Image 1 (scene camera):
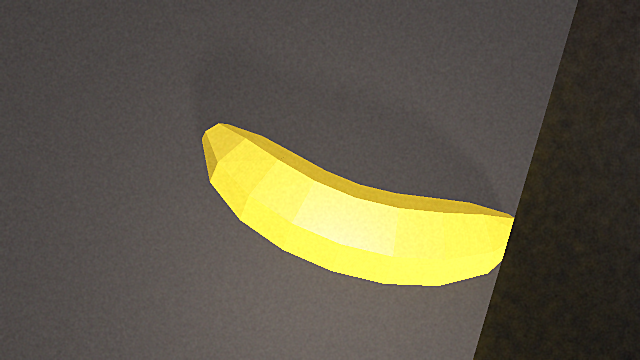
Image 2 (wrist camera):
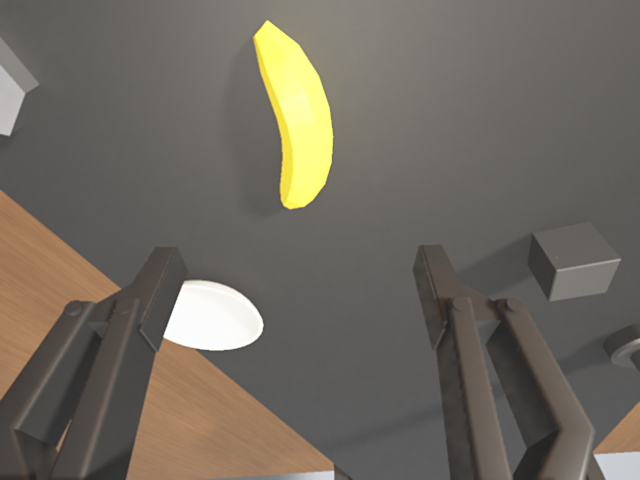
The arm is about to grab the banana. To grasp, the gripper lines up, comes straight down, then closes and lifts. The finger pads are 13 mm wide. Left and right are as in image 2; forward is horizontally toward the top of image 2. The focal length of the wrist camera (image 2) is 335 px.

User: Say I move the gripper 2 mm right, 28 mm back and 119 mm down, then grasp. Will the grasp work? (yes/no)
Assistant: yes
